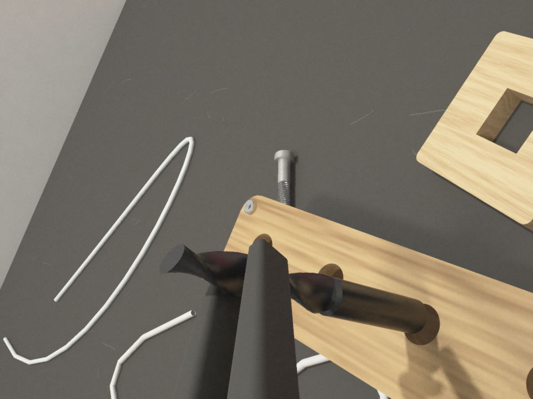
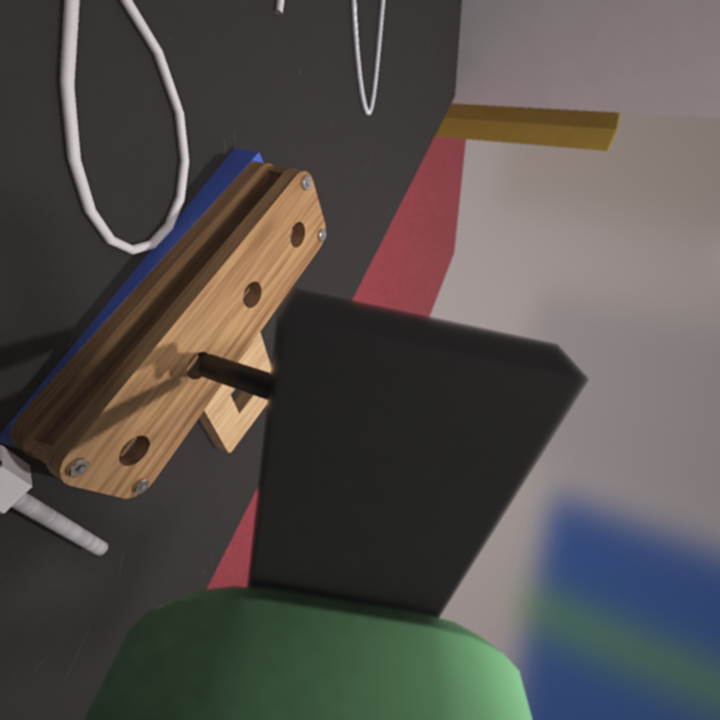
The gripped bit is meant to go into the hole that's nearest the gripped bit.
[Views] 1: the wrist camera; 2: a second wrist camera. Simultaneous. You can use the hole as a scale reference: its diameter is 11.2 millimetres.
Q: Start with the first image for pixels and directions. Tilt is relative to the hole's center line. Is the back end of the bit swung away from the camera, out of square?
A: Yes
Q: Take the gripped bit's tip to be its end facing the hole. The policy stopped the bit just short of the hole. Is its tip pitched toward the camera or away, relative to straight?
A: Its tip is pitched toward the camera.
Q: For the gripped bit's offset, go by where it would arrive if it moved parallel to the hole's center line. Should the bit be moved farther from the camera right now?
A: No
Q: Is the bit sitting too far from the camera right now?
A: Yes
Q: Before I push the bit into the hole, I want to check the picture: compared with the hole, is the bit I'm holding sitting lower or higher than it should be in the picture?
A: higher
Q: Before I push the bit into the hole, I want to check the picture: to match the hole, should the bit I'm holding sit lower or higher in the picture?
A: lower
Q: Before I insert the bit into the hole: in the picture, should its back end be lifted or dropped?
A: Lifted
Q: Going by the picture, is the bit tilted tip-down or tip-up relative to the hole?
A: tip-up
